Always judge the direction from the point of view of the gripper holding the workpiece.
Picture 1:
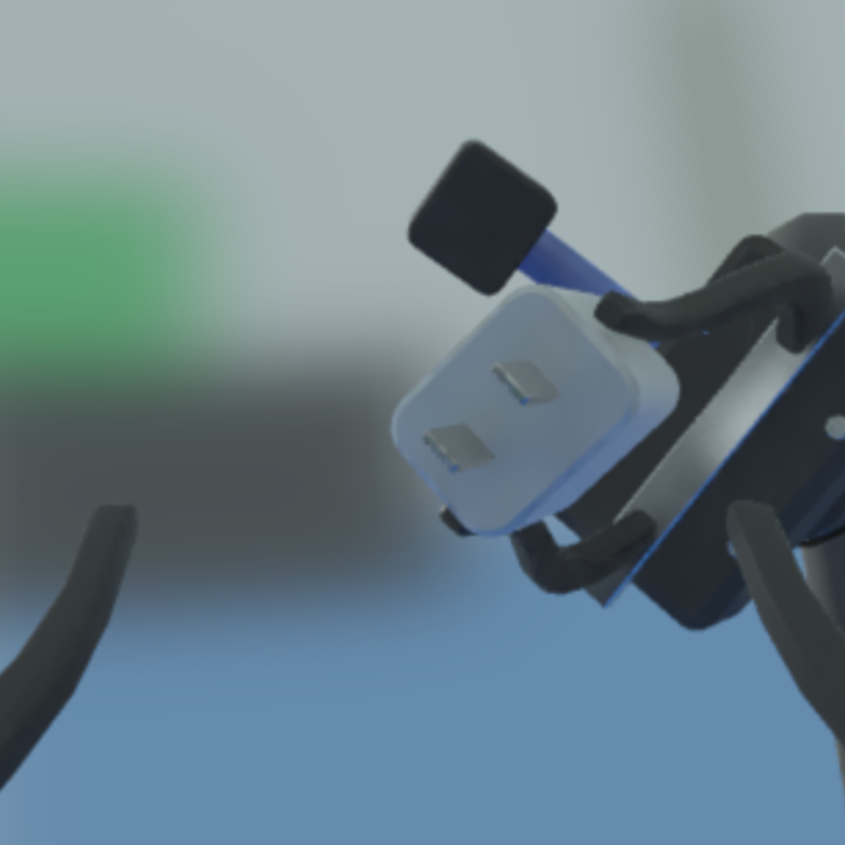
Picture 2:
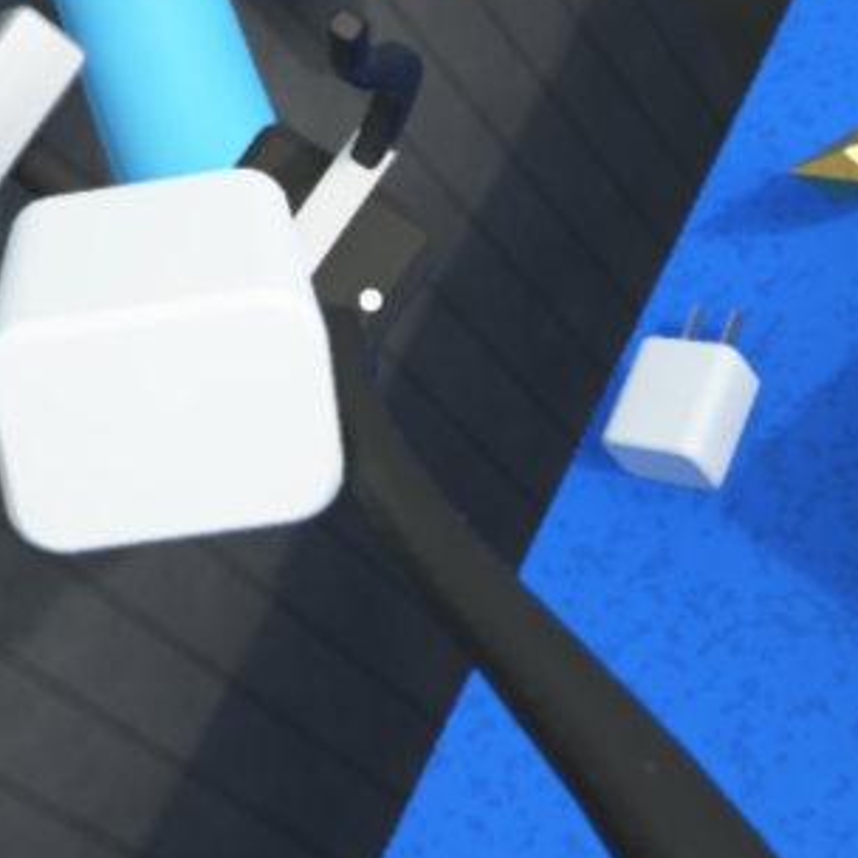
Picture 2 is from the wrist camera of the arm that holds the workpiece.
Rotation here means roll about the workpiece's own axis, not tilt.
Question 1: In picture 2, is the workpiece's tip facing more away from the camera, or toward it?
Away

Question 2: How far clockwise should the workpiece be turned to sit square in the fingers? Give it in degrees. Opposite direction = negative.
9.1
